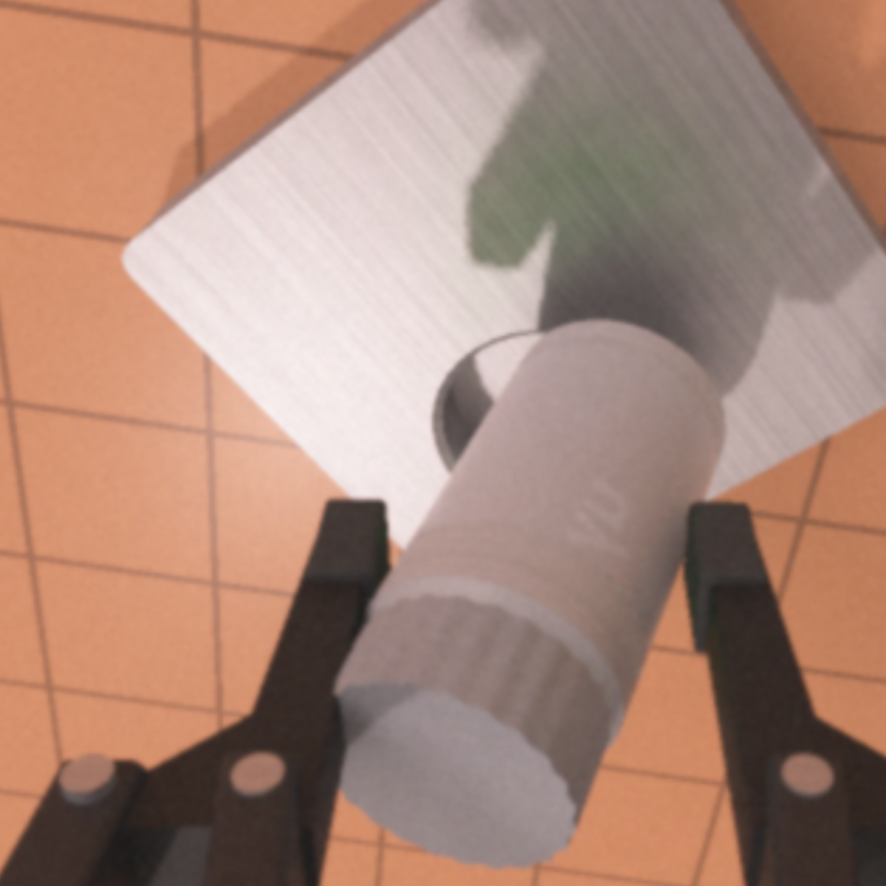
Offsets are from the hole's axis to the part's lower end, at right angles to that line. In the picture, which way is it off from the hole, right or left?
right

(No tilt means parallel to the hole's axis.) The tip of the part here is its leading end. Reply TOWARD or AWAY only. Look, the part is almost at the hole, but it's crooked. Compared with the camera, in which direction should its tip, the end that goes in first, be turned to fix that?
AWAY

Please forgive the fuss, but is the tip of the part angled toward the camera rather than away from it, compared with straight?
Yes

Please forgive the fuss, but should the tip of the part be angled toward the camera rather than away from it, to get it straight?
No

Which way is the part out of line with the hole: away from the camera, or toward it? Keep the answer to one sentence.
It is out of line toward the camera.

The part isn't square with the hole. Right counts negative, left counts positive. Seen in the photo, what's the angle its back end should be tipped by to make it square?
-13.8°
